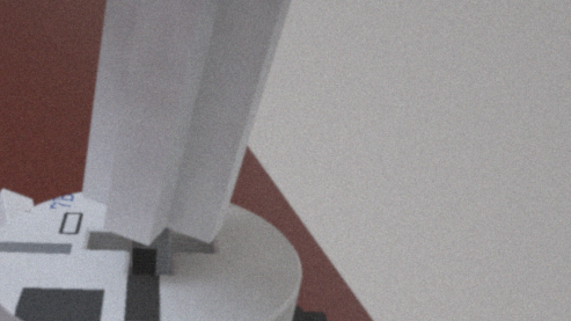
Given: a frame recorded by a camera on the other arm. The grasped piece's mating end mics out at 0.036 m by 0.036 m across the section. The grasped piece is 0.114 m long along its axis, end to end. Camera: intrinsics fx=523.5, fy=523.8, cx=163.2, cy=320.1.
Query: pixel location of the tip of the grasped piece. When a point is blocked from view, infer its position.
[152, 211]
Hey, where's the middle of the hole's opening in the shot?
[151, 239]
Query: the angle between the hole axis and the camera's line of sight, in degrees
62
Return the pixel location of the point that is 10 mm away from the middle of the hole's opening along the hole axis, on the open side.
[152, 207]
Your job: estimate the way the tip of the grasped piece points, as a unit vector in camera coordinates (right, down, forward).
[-0.21, 0.78, 0.59]
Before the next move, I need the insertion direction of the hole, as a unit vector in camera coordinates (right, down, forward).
[-0.04, 0.80, 0.60]
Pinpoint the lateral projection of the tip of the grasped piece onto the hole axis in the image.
[152, 202]
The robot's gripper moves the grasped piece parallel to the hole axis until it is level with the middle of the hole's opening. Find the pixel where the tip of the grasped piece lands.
[151, 249]
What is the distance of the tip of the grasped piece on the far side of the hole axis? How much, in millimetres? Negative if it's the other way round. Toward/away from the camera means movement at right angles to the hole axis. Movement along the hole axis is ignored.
-5.8
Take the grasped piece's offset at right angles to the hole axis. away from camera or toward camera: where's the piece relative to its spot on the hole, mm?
toward camera, 5.8 mm
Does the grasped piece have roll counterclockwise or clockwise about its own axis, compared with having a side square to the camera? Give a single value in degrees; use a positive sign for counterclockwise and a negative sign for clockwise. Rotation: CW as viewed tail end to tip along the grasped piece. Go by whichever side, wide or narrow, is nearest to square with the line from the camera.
-16
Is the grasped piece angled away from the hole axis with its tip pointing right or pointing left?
Left
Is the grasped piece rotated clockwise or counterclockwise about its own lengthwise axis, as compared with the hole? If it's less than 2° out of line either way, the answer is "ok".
Clockwise
